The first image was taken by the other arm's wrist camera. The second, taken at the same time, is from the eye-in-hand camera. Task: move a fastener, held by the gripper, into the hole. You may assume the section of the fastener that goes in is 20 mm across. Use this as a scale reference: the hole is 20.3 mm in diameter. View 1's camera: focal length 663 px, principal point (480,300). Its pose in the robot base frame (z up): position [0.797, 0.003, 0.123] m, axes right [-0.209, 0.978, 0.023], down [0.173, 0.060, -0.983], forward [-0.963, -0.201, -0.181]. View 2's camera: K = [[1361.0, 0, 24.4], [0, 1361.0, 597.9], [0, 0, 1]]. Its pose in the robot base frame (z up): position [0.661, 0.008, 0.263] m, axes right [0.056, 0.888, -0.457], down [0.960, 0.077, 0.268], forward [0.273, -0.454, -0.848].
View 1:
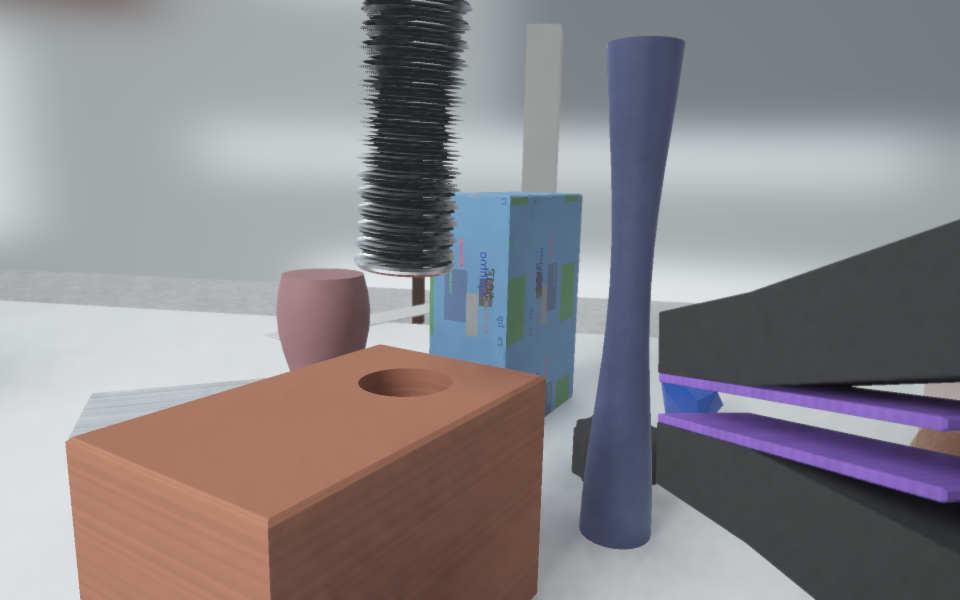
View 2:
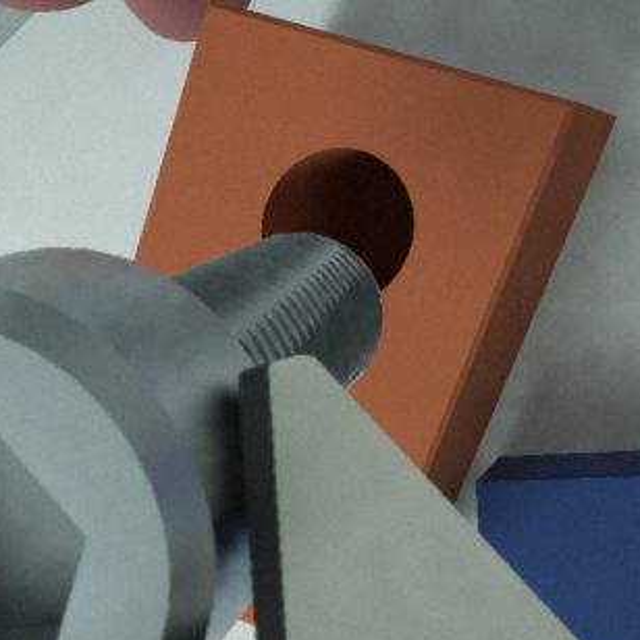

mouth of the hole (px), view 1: (405,381)
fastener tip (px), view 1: (404,266)
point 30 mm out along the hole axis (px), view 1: (406,242)
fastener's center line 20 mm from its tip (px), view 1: (409,162)
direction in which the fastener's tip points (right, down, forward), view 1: [-0.07, 0.97, 0.25]
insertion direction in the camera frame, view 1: [-0.02, 0.98, 0.18]
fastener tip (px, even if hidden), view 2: (299,317)
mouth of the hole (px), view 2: (335,228)
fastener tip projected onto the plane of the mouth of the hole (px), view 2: (356,299)
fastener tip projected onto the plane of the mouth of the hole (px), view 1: (404,395)
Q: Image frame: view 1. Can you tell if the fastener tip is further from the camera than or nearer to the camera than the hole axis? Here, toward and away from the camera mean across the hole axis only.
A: nearer
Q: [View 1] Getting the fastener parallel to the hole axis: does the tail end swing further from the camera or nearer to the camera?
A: further
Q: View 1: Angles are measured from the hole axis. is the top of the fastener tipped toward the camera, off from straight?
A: yes
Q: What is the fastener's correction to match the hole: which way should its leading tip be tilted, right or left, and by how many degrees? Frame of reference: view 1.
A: Right, 2 degrees
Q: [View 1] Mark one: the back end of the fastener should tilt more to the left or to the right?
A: left
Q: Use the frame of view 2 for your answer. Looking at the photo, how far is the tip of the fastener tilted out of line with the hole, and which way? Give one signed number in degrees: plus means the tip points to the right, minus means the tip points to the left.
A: -4°
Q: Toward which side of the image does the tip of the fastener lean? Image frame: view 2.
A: Left
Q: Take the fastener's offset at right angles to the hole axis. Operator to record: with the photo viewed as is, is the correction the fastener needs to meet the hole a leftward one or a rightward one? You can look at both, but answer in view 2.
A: Leftward
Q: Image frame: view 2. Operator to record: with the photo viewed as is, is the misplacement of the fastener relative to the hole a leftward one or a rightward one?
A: Rightward
